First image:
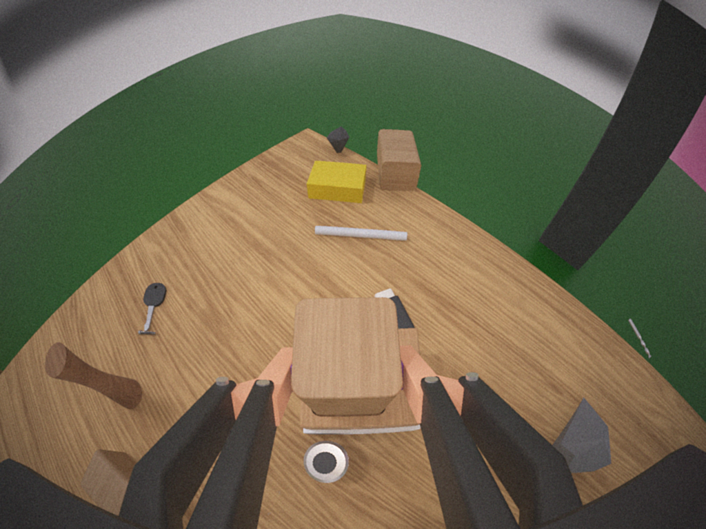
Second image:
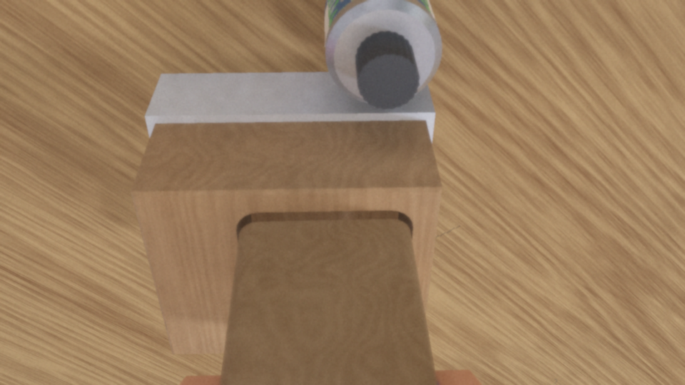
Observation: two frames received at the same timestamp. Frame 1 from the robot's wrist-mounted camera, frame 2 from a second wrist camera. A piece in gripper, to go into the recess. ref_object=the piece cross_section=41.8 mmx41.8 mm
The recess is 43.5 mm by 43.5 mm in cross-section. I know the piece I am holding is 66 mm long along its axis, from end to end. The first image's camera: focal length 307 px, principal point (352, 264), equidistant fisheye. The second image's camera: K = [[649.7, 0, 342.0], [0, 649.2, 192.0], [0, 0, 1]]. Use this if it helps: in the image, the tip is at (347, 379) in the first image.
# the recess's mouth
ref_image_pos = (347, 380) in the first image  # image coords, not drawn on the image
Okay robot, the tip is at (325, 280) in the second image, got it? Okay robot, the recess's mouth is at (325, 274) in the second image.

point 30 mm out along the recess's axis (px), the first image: (347, 368)
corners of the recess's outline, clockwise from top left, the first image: (311, 346), (382, 345), (386, 415), (310, 416)
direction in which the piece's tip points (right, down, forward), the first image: [-0.01, 0.55, 0.83]
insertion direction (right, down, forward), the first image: [-0.01, 0.56, 0.83]
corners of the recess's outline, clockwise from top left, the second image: (233, 212), (415, 209), (403, 326), (249, 330)
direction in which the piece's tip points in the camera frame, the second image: [-0.04, -0.62, 0.78]
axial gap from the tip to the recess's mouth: 1.8 mm
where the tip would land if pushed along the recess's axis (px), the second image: (325, 275)
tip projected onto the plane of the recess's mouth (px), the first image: (347, 380)
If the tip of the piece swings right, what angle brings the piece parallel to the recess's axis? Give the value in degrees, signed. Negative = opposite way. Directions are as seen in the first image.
0
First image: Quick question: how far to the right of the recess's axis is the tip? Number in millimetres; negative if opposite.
0.0
